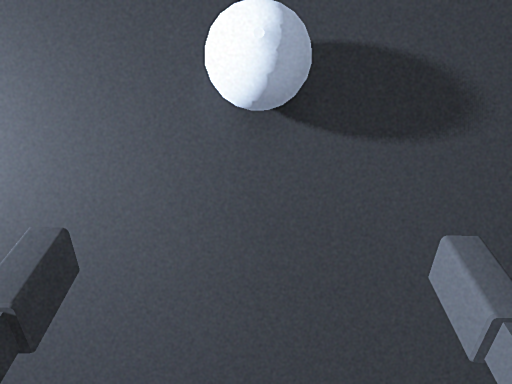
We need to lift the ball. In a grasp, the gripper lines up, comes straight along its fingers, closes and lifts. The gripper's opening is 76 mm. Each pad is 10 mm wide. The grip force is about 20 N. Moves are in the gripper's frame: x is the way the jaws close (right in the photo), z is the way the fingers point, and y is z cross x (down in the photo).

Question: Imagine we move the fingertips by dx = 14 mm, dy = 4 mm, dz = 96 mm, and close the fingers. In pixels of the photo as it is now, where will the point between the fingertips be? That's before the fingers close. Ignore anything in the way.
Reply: (291, 110)

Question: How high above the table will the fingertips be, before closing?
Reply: 16 mm

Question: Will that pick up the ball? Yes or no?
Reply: No

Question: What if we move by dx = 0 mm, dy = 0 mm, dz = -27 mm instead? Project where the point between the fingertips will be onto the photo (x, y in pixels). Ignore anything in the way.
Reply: (252, 370)

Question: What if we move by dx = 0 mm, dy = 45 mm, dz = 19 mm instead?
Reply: (253, 323)

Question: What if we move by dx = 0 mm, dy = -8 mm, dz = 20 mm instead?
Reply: (256, 173)

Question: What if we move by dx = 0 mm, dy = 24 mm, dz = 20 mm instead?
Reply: (254, 271)

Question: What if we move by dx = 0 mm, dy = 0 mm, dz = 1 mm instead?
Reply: (254, 249)

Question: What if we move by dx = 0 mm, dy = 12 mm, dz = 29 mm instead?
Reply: (255, 220)

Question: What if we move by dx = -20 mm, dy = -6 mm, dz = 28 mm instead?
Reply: (181, 163)
